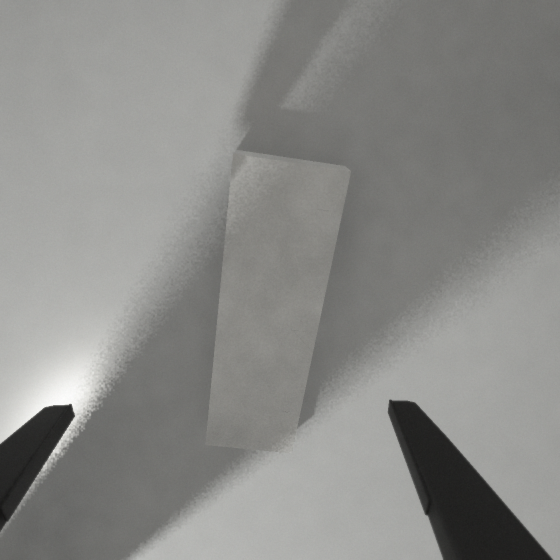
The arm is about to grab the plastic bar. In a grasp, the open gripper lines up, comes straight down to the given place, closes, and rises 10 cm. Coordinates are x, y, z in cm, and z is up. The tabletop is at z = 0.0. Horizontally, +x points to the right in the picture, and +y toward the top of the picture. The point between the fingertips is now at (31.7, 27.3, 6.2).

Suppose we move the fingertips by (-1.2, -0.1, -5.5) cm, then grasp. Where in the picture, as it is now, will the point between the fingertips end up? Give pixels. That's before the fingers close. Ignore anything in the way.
(215, 318)

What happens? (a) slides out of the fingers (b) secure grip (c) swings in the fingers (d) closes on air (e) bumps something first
b

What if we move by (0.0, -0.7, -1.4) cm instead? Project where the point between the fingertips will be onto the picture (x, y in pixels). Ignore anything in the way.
(236, 394)

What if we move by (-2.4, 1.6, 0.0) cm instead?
(141, 361)
